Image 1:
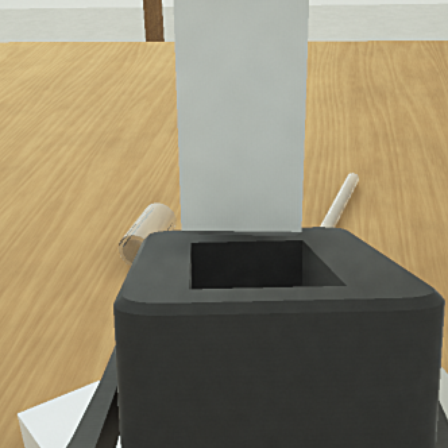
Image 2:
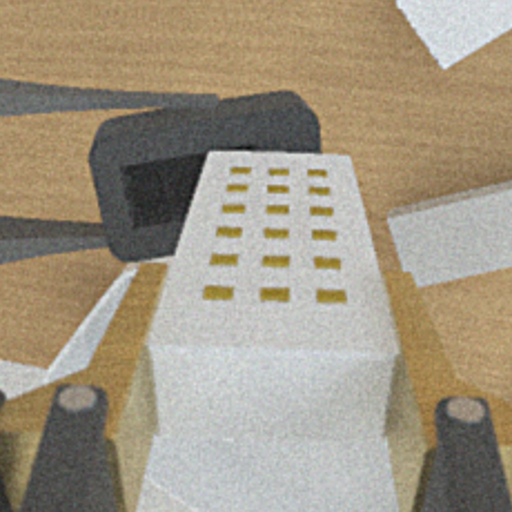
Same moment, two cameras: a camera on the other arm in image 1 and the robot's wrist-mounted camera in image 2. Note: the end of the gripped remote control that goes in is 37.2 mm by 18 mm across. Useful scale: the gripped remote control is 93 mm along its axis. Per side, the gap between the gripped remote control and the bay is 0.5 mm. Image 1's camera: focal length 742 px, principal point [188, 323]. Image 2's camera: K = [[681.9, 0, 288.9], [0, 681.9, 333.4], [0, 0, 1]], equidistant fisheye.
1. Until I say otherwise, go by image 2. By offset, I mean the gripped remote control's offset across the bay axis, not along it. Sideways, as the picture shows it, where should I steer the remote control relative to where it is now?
Further left
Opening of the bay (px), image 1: [255, 260]
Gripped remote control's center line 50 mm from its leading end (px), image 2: [275, 268]
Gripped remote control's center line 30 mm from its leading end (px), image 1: [249, 16]
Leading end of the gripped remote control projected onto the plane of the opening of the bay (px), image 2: [275, 176]
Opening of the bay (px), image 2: [193, 186]
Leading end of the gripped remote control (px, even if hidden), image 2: [278, 183]
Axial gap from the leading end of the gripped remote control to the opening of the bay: 0.0059 m
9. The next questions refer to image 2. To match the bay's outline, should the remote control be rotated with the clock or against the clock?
against
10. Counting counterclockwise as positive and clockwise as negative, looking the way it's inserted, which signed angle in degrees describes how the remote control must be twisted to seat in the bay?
8°
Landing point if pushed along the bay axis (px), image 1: [248, 238]
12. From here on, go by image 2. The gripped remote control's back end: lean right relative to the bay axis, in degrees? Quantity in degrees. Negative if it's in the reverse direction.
-9
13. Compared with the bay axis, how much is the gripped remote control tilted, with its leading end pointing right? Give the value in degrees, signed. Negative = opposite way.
9
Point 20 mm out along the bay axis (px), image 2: [196, 213]
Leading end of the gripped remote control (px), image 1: [248, 204]
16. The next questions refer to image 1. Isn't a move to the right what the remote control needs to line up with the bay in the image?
Yes
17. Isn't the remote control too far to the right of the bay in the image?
No
